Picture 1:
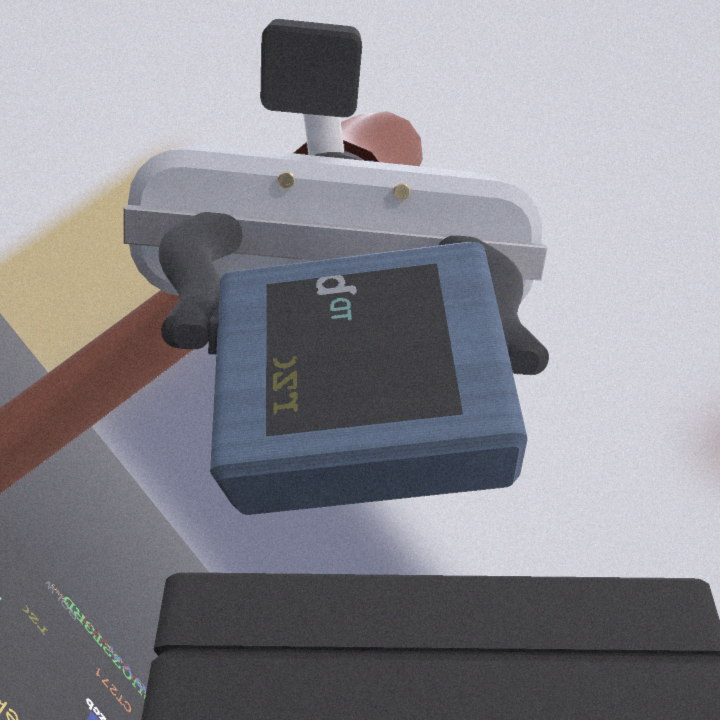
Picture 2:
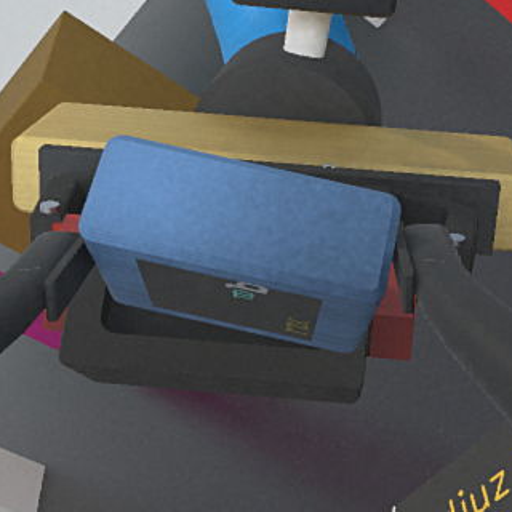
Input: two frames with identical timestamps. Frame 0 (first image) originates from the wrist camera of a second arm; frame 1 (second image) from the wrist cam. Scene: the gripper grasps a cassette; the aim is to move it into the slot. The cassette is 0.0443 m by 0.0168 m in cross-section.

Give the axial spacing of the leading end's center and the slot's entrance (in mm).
20 mm

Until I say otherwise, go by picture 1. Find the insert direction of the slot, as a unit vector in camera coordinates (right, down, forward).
[-0.01, 0.80, -0.60]

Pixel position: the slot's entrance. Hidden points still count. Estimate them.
[426, 619]

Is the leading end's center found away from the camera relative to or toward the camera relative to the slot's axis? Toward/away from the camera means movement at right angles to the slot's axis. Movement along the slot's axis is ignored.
Away

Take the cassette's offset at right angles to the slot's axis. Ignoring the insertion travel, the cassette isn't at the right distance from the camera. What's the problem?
It's too far from the camera.

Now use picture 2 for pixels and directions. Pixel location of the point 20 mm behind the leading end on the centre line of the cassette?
[243, 250]

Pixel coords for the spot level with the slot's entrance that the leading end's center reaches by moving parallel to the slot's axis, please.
[252, 306]

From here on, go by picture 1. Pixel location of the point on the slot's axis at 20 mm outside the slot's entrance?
[419, 476]

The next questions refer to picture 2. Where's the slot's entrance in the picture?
[219, 295]

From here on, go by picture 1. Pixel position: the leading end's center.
[372, 483]

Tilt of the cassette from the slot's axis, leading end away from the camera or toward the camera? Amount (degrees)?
Away, 3 degrees

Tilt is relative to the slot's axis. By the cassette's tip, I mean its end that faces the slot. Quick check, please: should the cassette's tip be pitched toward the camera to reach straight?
Yes

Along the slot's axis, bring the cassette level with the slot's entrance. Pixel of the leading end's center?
[372, 622]

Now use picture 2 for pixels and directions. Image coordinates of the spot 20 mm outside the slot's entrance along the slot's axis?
[207, 271]

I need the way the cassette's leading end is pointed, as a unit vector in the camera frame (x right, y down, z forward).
[-0.09, 0.42, 0.90]

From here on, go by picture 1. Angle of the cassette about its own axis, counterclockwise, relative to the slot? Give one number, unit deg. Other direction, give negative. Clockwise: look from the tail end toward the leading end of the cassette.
-7

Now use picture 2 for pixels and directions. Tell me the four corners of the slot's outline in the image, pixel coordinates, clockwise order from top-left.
[113, 241], [338, 260], [330, 351], [97, 331]

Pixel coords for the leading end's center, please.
[243, 284]

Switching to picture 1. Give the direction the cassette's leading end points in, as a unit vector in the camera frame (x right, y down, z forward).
[0.07, 0.83, -0.55]

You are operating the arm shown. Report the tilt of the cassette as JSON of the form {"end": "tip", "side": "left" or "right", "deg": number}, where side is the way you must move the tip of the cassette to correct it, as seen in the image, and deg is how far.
{"end": "tip", "side": "left", "deg": 4}

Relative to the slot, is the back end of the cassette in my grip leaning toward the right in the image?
No

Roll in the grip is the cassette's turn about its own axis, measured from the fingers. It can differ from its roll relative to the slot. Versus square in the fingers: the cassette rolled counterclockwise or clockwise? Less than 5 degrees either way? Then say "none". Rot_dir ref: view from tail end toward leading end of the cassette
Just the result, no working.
Clockwise
